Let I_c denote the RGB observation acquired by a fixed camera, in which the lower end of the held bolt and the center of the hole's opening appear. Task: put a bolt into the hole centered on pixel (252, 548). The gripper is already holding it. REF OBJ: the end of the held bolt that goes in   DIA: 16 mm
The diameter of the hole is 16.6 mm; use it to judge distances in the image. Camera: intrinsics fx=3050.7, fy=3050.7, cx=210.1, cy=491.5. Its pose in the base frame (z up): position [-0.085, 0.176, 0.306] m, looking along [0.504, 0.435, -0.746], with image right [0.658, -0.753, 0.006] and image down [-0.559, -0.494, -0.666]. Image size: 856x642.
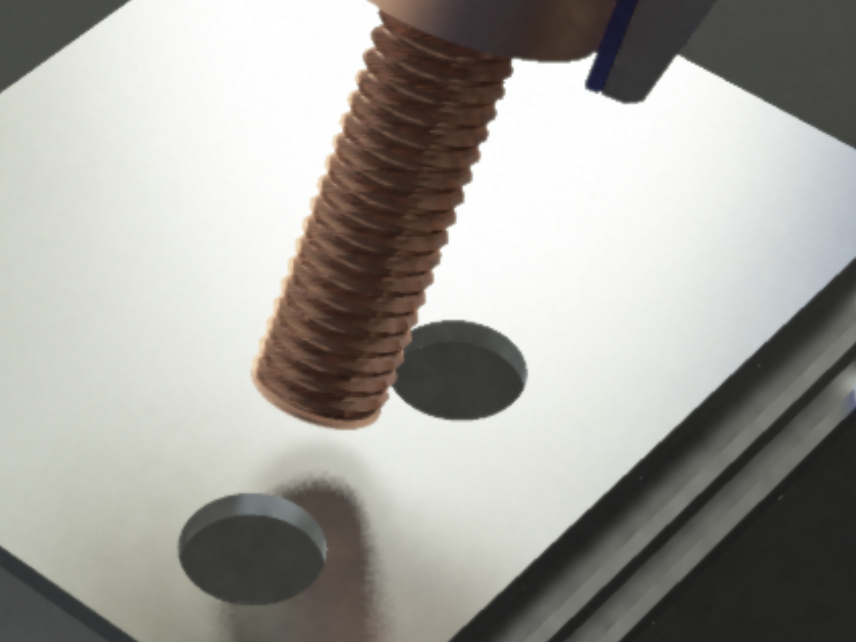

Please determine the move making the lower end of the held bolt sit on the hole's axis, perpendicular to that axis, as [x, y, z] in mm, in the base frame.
[-16.1, -4.8, 0.0]

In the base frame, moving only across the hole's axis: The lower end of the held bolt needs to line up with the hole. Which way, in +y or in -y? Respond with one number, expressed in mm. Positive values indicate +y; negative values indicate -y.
-4.8

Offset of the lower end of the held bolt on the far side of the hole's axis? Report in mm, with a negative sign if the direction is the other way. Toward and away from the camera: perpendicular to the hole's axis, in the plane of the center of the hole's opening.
15.5

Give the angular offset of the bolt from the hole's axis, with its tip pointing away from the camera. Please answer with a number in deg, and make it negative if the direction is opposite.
-19

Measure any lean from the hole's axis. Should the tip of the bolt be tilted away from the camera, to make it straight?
Yes

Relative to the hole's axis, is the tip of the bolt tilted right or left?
left

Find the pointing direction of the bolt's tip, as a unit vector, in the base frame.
[-0.42, 0.02, -0.91]
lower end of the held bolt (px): (314, 395)
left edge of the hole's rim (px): (177, 545)
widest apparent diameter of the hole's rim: 149 px
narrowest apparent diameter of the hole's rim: 112 px
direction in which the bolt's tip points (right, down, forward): [-0.30, 0.83, 0.48]
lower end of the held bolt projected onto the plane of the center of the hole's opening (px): (312, 447)
